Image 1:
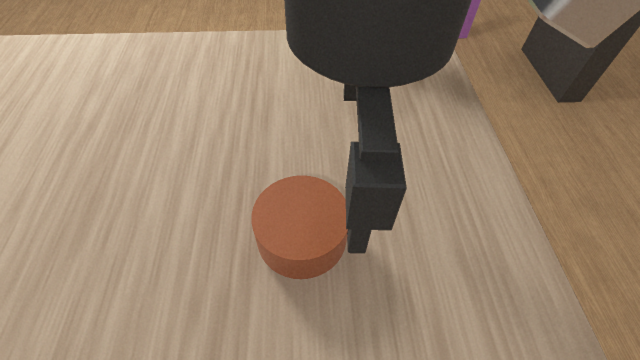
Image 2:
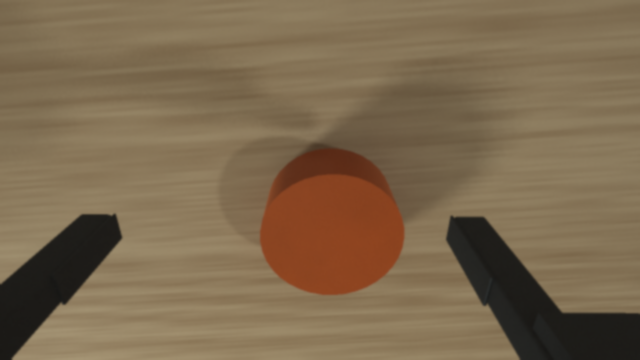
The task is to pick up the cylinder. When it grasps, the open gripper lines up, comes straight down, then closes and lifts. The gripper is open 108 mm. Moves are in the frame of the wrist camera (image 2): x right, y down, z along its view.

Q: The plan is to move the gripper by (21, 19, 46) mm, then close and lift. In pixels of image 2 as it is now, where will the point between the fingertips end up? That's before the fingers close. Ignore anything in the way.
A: (339, 254)

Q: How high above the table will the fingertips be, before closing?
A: 39 mm

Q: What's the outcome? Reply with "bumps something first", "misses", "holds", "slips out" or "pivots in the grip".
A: misses

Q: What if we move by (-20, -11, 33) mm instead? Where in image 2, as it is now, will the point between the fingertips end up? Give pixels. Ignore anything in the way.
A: (244, 190)

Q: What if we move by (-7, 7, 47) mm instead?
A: (280, 228)

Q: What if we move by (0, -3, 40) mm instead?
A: (293, 209)

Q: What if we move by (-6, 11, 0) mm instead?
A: (267, 259)
